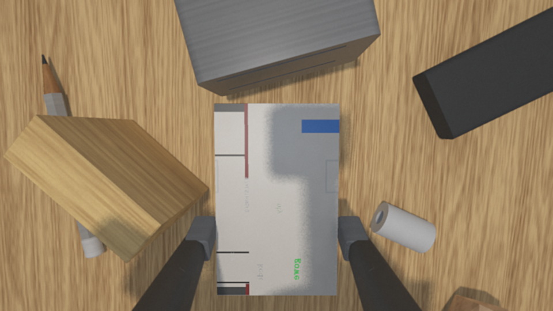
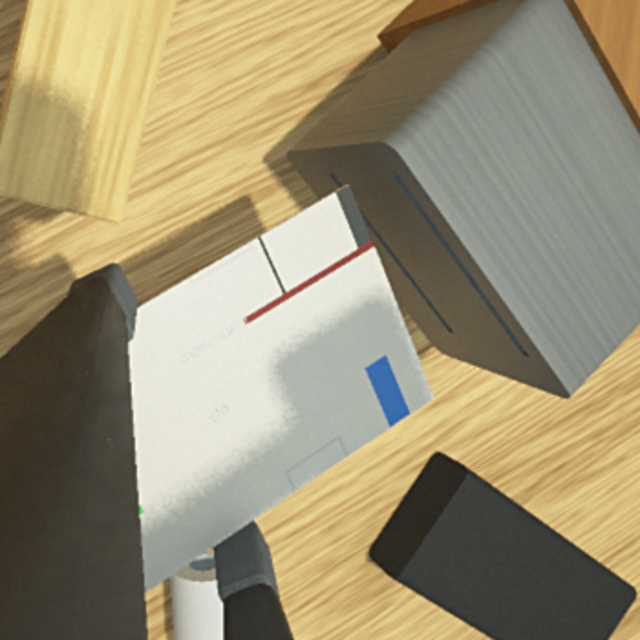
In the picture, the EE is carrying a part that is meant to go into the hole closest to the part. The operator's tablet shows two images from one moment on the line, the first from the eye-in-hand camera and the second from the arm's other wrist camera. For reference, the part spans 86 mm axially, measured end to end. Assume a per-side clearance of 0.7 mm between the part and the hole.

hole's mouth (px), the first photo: (280, 63)
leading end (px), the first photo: (276, 103)
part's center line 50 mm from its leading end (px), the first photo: (276, 217)
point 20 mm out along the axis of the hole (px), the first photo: (292, 111)
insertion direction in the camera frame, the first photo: [-0.25, -0.96, -0.09]
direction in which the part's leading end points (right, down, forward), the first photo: [0.00, -1.00, -0.07]
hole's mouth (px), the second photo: (463, 268)
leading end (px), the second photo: (393, 296)
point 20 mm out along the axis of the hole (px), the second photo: (399, 333)
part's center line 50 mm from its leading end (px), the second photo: (199, 419)
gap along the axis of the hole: 14.9 mm
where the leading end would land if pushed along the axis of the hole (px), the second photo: (440, 249)
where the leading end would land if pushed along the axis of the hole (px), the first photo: (268, 69)
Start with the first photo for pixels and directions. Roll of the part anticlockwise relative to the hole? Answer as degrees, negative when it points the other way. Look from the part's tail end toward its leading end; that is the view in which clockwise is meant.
-2.3
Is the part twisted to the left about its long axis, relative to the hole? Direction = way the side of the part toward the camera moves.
no
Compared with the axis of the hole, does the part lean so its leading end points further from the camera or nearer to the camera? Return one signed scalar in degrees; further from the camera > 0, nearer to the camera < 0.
1.8
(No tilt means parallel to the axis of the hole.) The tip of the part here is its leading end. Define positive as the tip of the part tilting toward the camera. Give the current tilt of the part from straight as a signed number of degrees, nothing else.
-1.8
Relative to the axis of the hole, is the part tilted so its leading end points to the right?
yes
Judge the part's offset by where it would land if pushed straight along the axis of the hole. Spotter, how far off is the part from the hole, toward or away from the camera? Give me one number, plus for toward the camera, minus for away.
-3.0 mm
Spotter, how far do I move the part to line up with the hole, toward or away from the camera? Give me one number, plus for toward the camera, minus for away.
+3.0 mm
